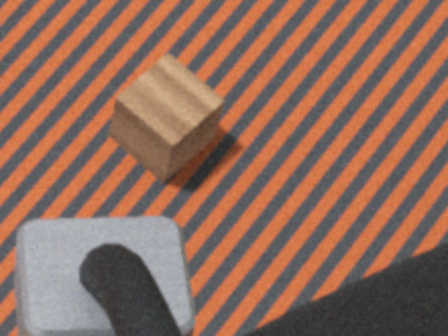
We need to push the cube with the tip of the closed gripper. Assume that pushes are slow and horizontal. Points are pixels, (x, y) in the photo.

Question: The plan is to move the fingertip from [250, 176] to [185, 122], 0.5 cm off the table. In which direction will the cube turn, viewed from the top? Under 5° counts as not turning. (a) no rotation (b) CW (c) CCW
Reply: c

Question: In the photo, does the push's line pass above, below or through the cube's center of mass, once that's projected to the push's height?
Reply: Above it

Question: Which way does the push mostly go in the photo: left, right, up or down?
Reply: left
